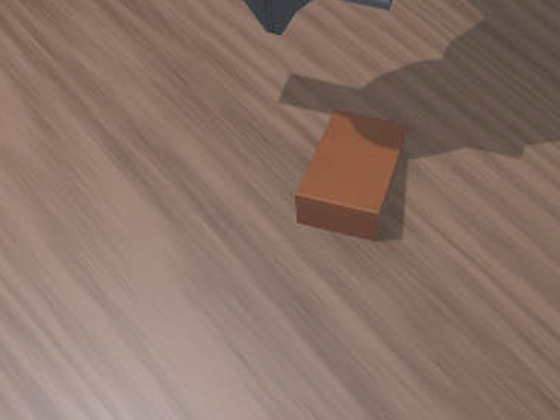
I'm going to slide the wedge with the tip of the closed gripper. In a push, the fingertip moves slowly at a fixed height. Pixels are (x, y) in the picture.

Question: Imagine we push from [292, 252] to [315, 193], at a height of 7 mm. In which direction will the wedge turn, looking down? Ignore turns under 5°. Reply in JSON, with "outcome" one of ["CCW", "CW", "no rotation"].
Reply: {"outcome": "CW"}
